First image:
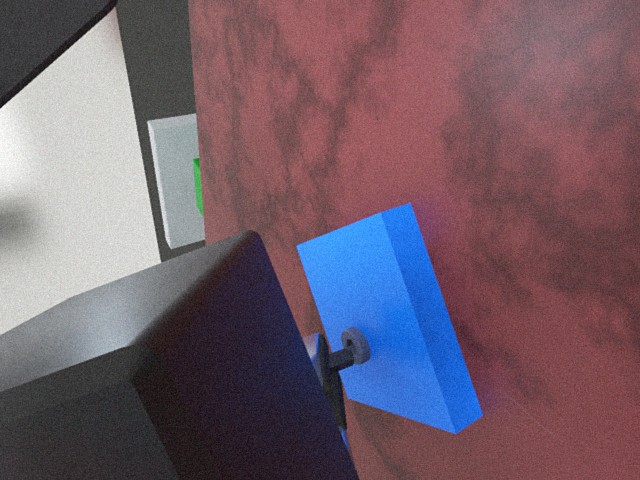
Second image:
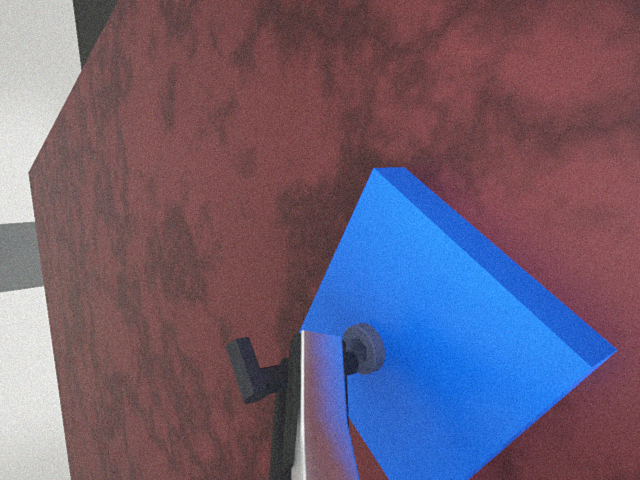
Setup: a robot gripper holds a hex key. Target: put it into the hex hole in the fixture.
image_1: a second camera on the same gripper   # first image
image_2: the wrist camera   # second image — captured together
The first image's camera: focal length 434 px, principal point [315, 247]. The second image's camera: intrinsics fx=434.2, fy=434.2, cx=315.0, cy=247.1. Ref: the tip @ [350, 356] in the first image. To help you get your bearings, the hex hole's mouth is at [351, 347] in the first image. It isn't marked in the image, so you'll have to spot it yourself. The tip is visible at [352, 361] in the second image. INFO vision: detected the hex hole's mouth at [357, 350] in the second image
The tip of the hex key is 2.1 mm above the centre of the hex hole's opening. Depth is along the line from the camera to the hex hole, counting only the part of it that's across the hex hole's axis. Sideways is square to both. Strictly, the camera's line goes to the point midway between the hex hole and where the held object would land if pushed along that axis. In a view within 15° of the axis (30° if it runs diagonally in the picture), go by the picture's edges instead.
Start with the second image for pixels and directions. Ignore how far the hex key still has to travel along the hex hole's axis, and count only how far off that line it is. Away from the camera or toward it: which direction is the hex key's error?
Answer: Away from the camera.

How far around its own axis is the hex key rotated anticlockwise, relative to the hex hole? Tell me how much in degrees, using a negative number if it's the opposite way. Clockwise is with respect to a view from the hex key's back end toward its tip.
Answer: -8.2

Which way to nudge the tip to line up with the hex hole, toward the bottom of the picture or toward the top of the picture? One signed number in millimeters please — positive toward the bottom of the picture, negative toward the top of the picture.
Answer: -2

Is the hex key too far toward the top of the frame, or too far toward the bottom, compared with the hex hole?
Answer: Too far toward the bottom

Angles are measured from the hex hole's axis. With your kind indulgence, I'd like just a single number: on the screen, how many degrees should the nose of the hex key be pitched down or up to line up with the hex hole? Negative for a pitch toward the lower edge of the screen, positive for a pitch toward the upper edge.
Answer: +5.9°
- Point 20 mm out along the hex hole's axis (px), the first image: [305, 369]
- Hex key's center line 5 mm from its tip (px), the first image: [338, 360]
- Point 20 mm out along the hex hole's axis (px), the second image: [299, 370]
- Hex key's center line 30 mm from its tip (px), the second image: [255, 382]
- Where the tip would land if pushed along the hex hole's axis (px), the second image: [357, 359]
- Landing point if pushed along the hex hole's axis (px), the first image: [355, 353]

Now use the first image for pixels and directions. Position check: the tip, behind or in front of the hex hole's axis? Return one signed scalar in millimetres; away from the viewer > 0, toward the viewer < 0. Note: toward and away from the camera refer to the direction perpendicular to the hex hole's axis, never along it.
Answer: -1
